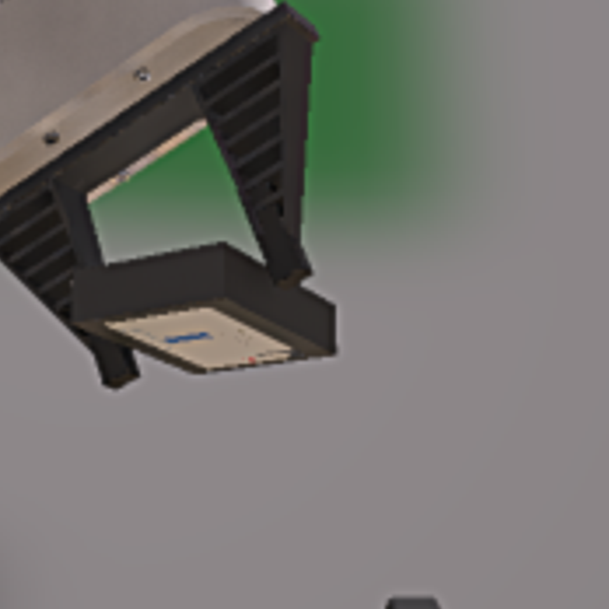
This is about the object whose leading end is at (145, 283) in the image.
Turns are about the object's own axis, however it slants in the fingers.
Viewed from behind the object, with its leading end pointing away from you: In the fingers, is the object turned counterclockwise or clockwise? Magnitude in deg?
21° counterclockwise
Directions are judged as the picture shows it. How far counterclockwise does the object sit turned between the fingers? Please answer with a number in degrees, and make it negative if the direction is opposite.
-21
